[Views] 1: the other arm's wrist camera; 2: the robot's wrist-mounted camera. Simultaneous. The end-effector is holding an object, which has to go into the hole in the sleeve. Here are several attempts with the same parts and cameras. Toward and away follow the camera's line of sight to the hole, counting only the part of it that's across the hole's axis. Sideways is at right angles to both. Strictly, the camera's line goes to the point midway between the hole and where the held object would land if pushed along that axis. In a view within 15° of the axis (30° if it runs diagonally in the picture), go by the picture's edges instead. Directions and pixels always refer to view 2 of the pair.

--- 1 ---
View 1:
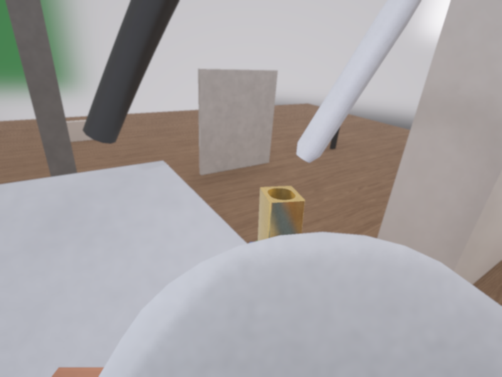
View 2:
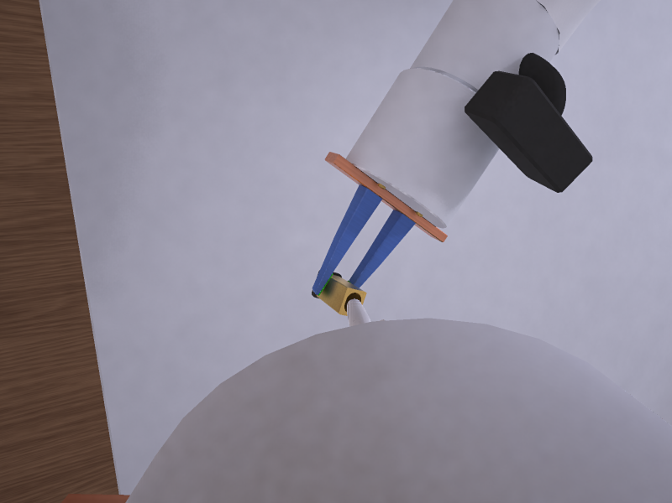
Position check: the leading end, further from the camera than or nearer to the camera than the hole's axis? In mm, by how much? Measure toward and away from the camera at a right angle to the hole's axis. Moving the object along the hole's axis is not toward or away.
7.2 mm nearer
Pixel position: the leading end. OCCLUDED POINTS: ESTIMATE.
(353, 308)
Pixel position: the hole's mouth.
(352, 303)
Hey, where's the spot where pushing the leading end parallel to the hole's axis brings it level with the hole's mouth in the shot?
(342, 299)
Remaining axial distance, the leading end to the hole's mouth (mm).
14.1 mm

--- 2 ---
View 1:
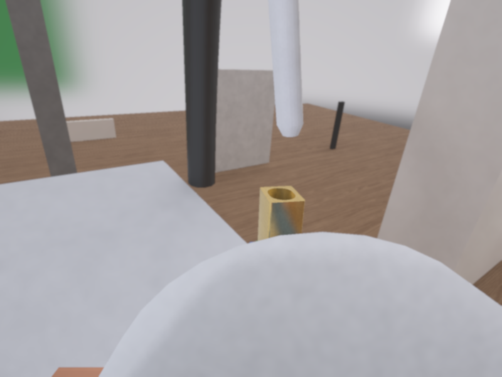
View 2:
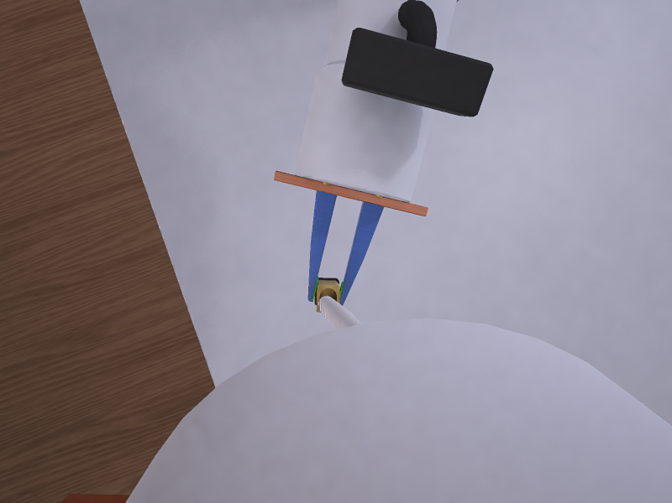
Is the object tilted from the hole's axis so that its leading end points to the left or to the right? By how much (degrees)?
8° left
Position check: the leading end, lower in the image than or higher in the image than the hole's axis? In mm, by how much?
0.1 mm lower
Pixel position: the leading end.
(325, 304)
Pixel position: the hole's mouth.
(328, 298)
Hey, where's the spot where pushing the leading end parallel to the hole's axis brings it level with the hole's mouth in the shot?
(324, 299)
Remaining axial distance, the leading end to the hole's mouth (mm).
22.7 mm

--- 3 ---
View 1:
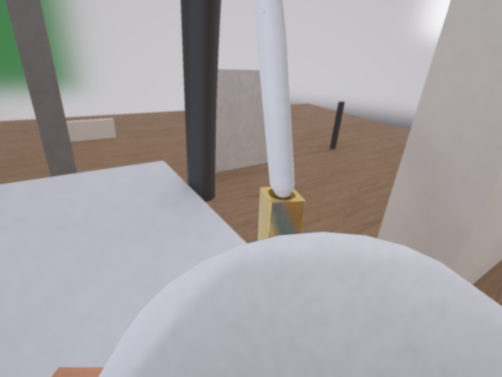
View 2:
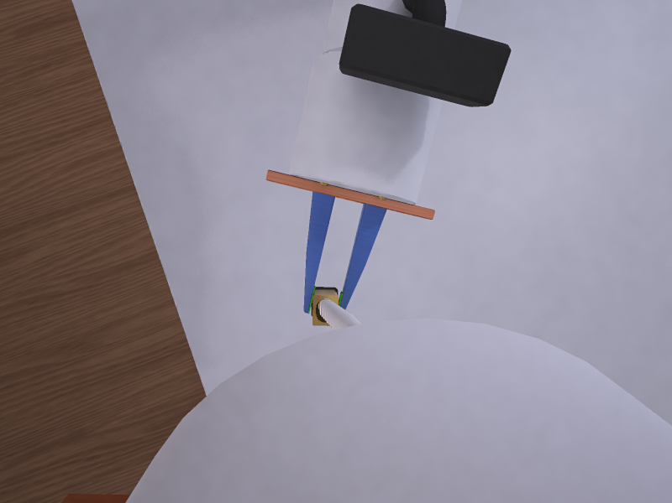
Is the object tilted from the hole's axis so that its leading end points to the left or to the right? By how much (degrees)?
8° left
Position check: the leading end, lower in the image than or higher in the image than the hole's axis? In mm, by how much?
1.6 mm higher
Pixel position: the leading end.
(325, 307)
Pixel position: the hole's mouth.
(325, 310)
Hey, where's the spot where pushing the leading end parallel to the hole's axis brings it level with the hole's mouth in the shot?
(325, 307)
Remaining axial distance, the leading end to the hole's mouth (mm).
0.5 mm

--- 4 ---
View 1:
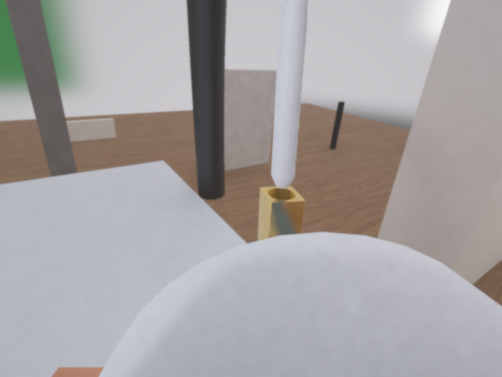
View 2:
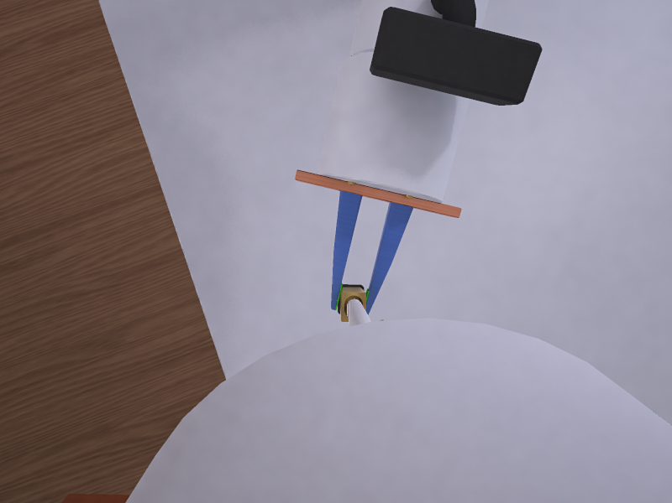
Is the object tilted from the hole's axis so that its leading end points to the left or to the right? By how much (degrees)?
0°
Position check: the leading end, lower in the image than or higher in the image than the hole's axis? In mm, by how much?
0.0 mm
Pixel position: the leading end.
(353, 308)
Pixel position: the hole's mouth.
(353, 307)
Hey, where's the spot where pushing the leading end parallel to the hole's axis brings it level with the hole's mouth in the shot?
(353, 307)
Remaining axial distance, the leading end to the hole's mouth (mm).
3.4 mm

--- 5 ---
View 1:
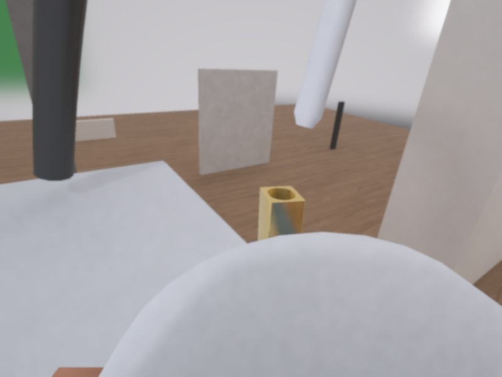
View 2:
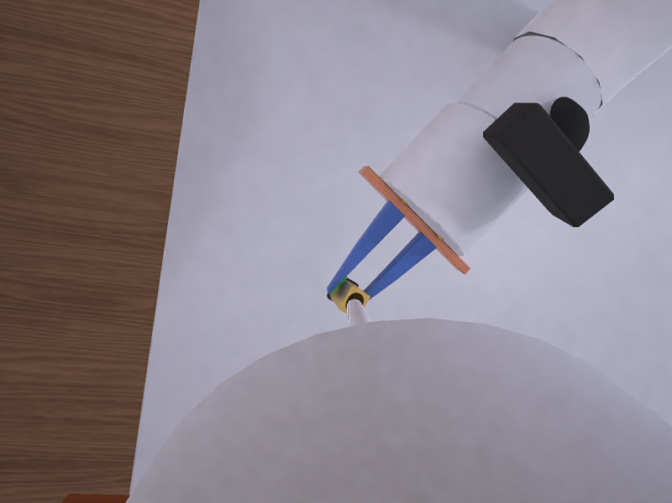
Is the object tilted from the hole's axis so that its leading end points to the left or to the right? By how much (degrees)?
10° right
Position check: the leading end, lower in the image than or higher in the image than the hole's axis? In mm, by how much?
3.3 mm higher
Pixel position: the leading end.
(353, 308)
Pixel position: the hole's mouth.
(354, 302)
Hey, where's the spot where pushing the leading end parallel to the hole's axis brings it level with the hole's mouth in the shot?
(344, 297)
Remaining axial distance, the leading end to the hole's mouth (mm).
25.9 mm

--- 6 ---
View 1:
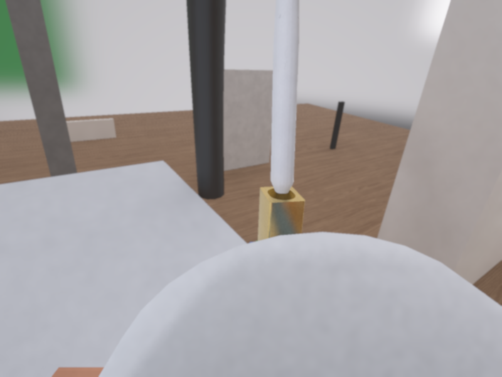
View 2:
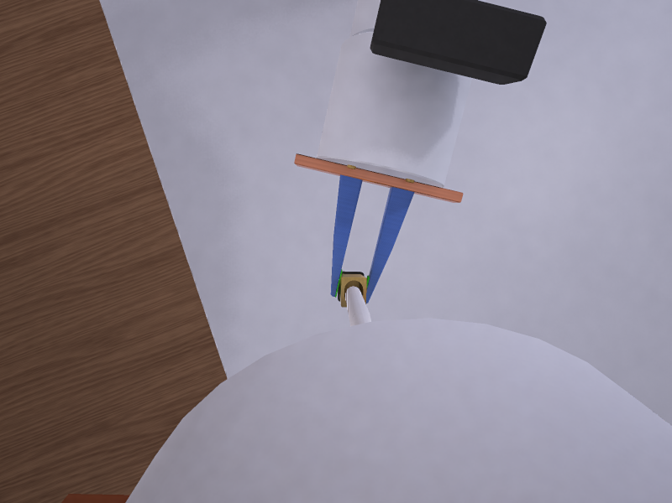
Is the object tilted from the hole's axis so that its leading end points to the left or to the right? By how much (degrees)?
0°
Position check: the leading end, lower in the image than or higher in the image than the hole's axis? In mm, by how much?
1.4 mm lower
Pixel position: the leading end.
(352, 294)
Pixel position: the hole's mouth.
(353, 292)
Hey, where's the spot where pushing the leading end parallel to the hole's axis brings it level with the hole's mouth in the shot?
(352, 294)
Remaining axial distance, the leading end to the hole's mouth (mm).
0.4 mm
